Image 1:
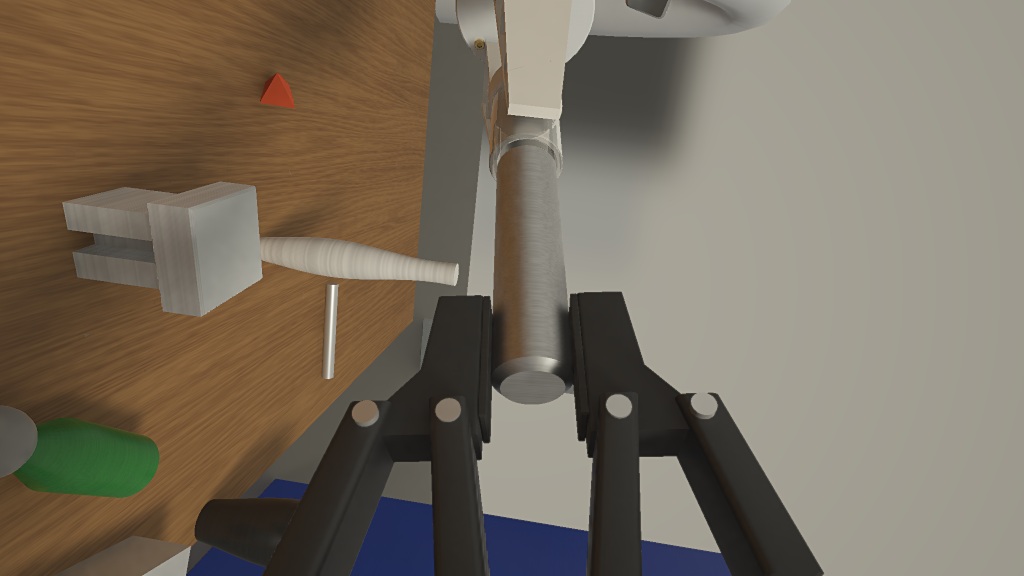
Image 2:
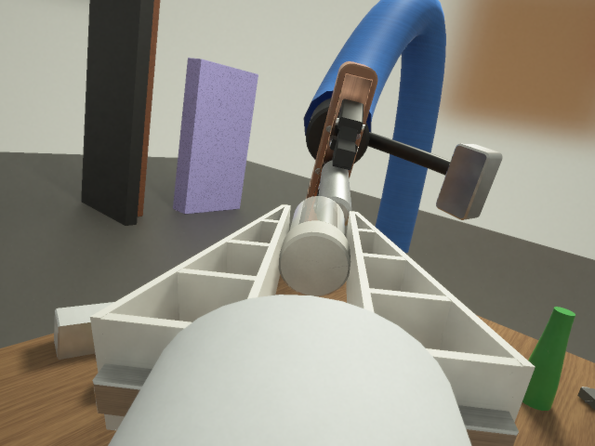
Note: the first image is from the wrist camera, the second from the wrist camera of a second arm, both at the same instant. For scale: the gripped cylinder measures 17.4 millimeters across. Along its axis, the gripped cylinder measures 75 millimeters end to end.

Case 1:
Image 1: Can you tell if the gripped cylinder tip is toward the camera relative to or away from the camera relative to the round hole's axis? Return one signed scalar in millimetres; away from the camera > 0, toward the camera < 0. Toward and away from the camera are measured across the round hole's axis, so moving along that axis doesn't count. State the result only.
-7.2
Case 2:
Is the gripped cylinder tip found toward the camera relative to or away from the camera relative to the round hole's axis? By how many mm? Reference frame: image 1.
7.2 mm toward
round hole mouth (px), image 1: (525, 165)
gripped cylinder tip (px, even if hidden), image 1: (526, 166)
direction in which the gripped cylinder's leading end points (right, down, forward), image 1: [-0.01, -0.75, 0.66]
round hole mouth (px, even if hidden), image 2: (318, 219)
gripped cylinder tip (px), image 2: (334, 214)
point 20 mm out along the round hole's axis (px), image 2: (320, 204)
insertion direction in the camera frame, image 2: [-0.08, 0.38, -0.92]
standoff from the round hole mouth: 10.1 mm
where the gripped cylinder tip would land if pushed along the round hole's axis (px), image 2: (334, 222)
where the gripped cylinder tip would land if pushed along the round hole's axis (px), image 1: (526, 146)
